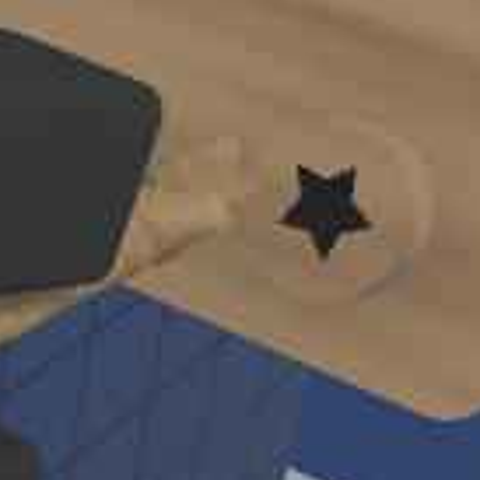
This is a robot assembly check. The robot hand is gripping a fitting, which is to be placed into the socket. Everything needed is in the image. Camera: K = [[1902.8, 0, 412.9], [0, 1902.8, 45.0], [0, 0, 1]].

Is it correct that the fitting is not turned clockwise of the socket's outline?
Yes

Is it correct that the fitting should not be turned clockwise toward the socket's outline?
No

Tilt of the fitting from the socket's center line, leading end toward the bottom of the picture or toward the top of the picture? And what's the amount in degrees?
12 deg up

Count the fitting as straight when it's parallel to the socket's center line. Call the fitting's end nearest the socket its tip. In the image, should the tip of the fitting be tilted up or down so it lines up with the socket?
down

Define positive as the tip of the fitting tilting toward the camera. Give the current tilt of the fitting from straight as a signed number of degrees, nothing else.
5

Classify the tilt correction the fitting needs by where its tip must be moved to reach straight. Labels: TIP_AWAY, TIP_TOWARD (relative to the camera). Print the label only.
TIP_AWAY

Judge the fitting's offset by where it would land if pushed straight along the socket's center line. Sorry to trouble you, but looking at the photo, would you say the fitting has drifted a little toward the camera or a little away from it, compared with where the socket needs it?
away

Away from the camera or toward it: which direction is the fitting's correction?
Toward the camera.
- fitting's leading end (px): (221, 179)
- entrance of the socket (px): (325, 208)
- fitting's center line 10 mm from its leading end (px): (142, 216)
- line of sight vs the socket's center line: 22 deg
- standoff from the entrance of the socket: 6 mm
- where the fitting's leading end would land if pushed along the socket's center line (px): (259, 178)
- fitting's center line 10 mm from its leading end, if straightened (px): (151, 180)
